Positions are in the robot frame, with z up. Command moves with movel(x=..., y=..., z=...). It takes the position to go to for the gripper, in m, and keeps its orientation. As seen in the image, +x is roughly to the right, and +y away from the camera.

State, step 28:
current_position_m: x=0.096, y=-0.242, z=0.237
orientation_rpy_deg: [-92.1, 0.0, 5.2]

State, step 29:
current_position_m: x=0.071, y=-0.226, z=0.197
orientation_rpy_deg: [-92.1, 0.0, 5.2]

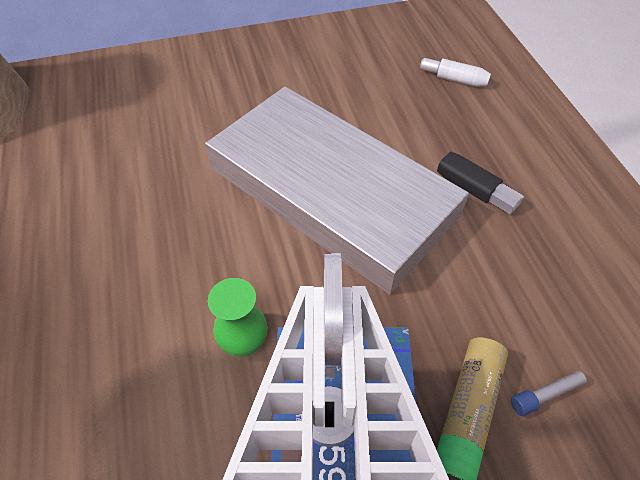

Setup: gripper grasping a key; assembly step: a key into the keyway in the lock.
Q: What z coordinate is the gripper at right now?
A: 0.197 m
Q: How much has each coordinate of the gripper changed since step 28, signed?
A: x=-0.025, y=0.016, z=-0.040
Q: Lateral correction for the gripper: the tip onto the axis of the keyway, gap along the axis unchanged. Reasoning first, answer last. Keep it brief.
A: Now at x=0.071, y=-0.226, z=0.197
Move by x=0.001, y=-0.003, z=0.000
x: 0.071 + 0.001 = 0.072
y: -0.226 - 0.003 = -0.229
z: 0.197 + 0.000 = 0.197
=> movel(x=0.072, y=-0.229, z=0.197)
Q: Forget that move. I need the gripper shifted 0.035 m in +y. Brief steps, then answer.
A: Now at x=0.071, y=-0.226, z=0.197
Move by x=0.000, y=0.035, z=0.000
x: 0.071 + 0.000 = 0.071
y: -0.226 + 0.035 = -0.191
z: 0.197 + 0.000 = 0.197
=> movel(x=0.071, y=-0.191, z=0.197)
